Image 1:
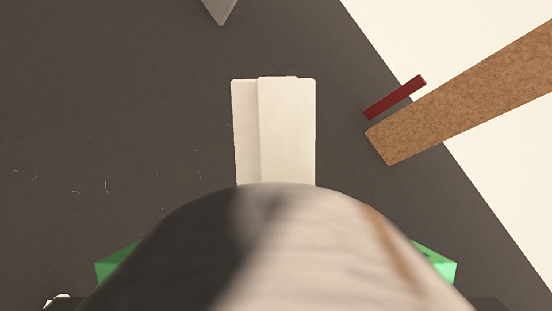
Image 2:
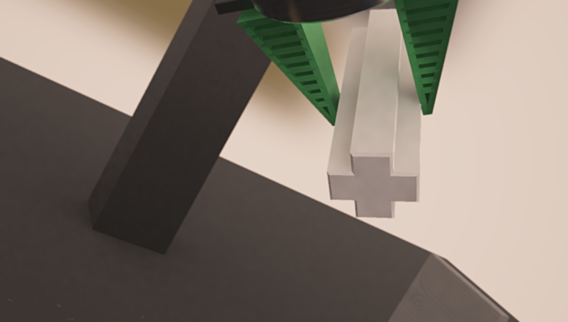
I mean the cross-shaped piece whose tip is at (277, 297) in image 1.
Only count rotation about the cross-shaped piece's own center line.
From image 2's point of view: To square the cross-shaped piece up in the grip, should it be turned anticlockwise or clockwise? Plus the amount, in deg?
10° anticlockwise

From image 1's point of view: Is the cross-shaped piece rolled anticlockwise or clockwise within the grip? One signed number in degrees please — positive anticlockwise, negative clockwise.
10

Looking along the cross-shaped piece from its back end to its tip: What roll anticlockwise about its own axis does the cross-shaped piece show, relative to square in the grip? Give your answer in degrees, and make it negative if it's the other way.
10
